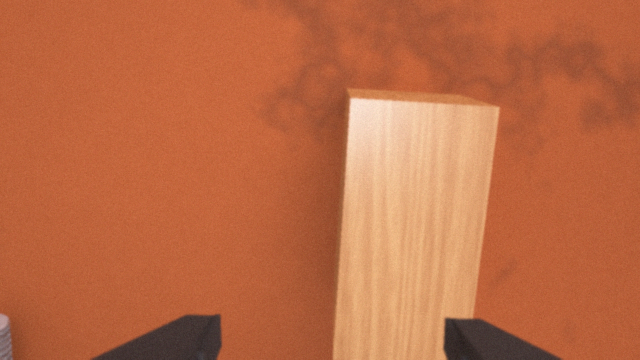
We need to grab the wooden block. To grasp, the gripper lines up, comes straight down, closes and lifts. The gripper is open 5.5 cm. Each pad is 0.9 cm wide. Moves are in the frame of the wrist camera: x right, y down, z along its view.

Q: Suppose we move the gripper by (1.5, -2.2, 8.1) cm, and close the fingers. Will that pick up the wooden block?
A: No.
